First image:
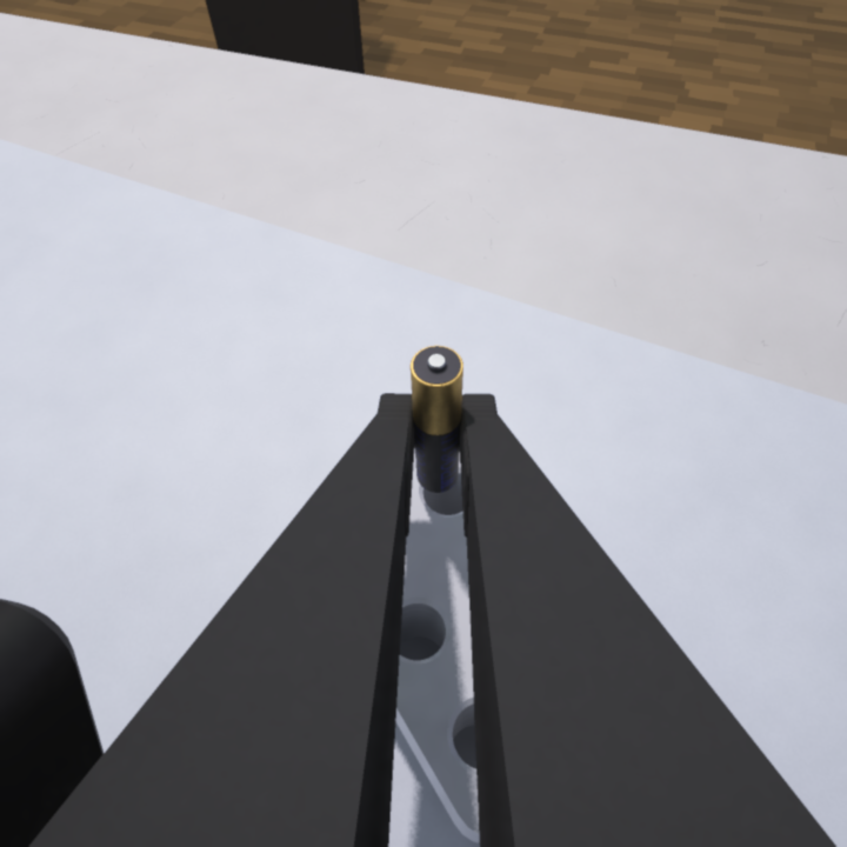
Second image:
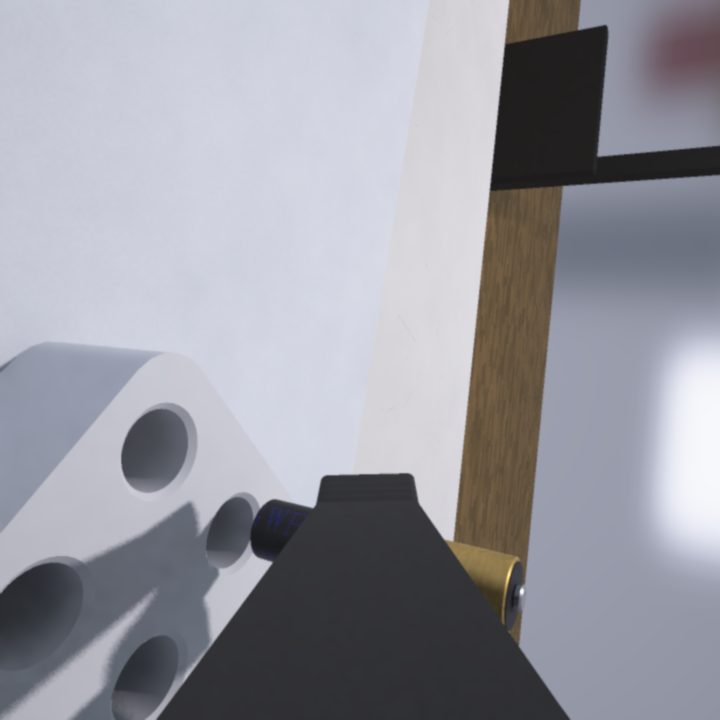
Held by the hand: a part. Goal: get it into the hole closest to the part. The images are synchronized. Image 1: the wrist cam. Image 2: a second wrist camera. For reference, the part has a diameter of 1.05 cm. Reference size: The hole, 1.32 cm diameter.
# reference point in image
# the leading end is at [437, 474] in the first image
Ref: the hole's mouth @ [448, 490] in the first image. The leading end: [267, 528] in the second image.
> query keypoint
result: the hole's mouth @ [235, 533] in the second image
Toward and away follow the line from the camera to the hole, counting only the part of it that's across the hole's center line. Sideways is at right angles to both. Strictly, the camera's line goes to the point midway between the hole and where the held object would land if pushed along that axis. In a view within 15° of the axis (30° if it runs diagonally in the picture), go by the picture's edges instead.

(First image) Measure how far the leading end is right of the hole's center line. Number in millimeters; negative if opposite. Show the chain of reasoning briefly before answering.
Leading end at [437, 474], hole at [448, 490]
Gap along the axis ≈ 7.6 mm
Pushed straight in, it lands at [437, 489]
Its miss has a component of 10.9 px left
Scale that way ≈ 3.84 px/mm
Offset = 10.9 / 3.84 = 2.8 mm
Answer: -2.8

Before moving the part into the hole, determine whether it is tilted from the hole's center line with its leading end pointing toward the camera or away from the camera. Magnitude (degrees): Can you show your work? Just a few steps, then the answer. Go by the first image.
If it were straight, the part would be seen about 30° from end-on
It's seen about 29° from end-on
Its rear end leans 30 - 29 = 1° toward the camera, so its leading end points away from the camera
Answer: 1° away

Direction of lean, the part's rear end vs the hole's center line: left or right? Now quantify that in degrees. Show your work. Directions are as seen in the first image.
Leading end at [437, 474]
30 mm back along its center line: [437, 406]
If it were straight, that would be at [438, 404]
The difference has a component of 0.9 px left
At about 4.69 px/mm, that's 0.9 / 4.69 = 0.2 mm
Its rear end leans asin(0.2 / 30) = 0° that way
Answer: 0°
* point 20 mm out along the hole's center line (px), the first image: [449, 449]
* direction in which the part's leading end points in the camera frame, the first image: [0.02, 0.55, 0.83]
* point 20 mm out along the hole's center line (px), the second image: [326, 559]
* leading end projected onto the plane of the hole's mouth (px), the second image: [235, 519]
